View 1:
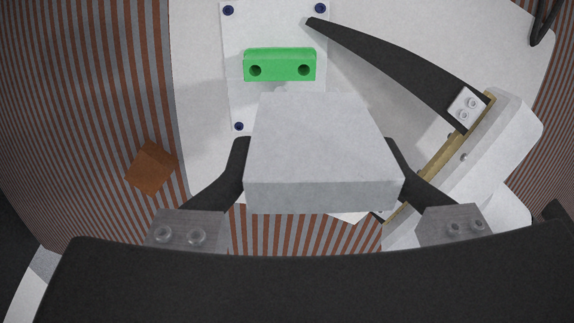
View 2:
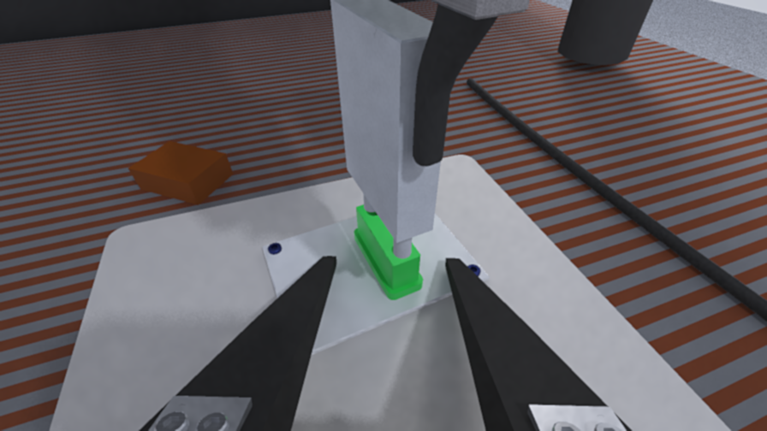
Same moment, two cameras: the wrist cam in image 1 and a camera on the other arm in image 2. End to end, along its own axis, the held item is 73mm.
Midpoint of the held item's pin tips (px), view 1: (307, 91)
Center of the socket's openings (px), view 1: (279, 70)
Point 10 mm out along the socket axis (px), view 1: (278, 75)
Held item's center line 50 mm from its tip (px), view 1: (317, 148)
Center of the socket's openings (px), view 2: (386, 229)
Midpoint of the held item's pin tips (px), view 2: (386, 228)
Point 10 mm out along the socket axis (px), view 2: (385, 212)
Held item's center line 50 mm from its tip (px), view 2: (384, 104)
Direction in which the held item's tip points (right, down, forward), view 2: [0.01, 0.73, 0.68]
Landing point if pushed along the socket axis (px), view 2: (386, 255)
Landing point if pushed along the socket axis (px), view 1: (305, 81)
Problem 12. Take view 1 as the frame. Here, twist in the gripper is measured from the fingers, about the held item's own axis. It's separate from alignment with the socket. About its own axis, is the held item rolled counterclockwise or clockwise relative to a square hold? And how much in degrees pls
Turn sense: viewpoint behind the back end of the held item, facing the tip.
Counterclockwise, 0.4 deg
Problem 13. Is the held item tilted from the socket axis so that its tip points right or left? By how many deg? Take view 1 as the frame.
0.0 deg
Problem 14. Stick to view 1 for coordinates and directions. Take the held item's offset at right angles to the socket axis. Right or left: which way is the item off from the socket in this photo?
It's off to the right.
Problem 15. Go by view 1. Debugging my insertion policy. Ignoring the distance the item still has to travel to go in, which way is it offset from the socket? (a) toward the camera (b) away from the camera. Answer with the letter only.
b
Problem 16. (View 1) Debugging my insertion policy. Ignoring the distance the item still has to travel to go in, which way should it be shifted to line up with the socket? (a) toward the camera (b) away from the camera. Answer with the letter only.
a
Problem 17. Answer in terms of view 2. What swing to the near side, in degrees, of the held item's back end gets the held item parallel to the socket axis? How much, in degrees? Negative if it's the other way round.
0.0
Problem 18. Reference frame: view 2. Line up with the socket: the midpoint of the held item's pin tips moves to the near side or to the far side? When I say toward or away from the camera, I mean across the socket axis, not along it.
Far side
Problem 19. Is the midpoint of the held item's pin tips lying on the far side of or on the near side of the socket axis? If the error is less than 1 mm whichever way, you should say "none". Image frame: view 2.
Near side
